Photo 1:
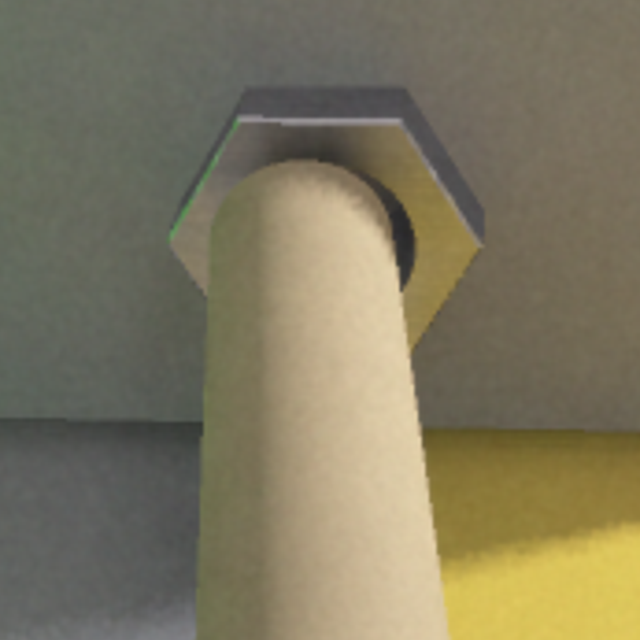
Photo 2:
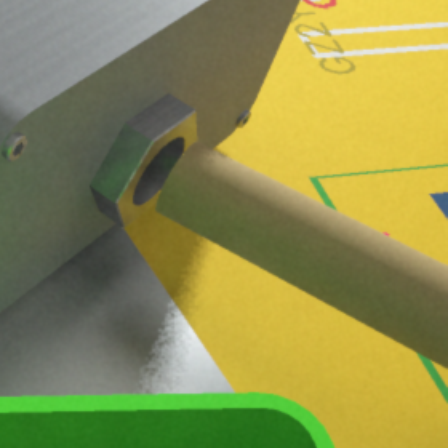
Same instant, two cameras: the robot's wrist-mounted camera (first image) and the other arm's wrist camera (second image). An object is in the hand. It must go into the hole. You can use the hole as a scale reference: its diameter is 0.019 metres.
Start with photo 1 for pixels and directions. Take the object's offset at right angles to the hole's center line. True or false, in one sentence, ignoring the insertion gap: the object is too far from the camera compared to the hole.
False, it is not too far from the camera.
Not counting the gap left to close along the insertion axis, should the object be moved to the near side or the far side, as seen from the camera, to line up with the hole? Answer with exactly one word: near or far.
far
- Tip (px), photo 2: [177, 177]
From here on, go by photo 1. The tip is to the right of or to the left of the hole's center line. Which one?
Left
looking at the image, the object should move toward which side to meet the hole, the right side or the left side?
the right side
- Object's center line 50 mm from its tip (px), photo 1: [316, 533]
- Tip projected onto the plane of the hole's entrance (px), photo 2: [158, 165]
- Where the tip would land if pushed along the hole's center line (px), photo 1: [306, 218]
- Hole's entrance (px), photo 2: [158, 172]
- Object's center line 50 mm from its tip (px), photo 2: [385, 285]
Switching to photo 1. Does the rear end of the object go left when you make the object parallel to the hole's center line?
Yes
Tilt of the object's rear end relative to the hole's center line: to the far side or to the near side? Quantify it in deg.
Near side, 2 degrees
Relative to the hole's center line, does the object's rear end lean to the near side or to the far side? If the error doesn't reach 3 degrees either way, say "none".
none
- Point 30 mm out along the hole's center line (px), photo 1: [291, 402]
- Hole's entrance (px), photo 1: [323, 246]
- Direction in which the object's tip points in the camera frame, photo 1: [-0.06, -0.41, 0.91]
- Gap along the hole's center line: 5.5 mm
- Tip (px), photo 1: [301, 243]
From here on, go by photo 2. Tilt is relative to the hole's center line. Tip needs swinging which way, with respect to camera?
Away from the camera.
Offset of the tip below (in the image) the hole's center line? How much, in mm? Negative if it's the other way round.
-1.2
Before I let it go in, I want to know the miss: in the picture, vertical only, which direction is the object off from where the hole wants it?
Up
